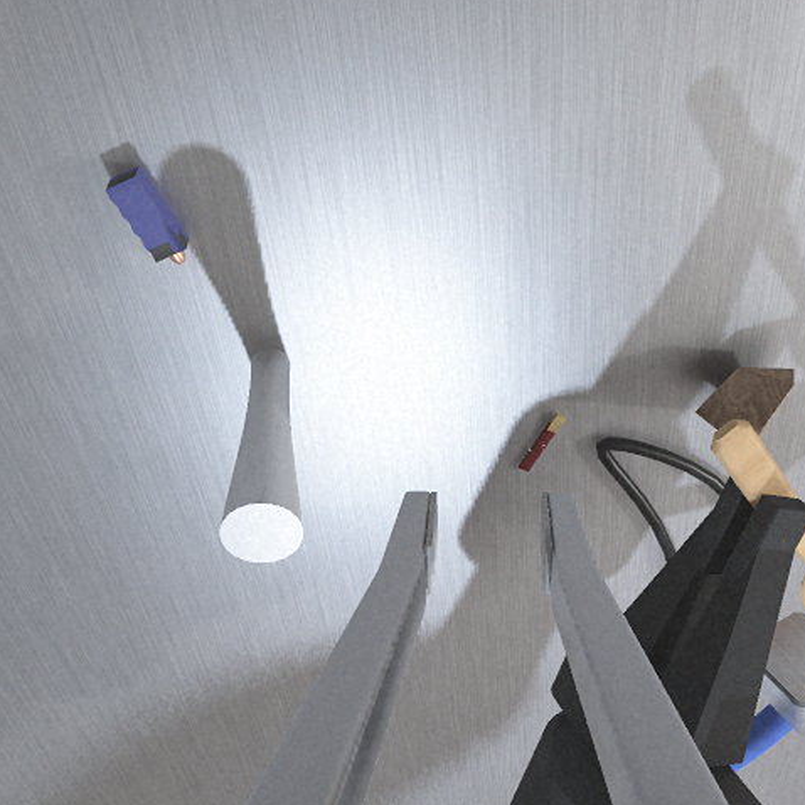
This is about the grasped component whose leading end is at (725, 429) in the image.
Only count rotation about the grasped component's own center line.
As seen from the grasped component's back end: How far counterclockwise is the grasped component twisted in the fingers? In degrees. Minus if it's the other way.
7

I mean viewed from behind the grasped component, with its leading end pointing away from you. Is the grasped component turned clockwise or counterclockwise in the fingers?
counterclockwise
